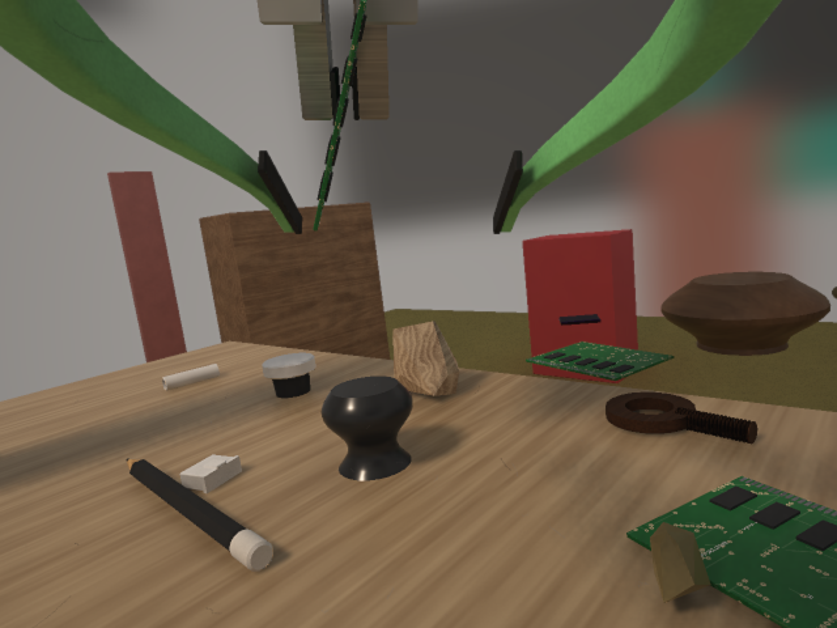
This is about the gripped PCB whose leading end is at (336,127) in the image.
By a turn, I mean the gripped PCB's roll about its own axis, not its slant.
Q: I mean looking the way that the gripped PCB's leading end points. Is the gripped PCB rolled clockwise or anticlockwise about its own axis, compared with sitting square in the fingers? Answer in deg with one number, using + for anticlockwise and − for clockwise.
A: 16
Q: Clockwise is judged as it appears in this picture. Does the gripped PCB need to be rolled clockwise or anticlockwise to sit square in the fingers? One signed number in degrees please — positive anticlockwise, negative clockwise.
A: 16
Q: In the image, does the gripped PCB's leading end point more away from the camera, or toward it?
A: toward
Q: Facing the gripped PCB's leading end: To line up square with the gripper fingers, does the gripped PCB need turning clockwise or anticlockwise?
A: anticlockwise
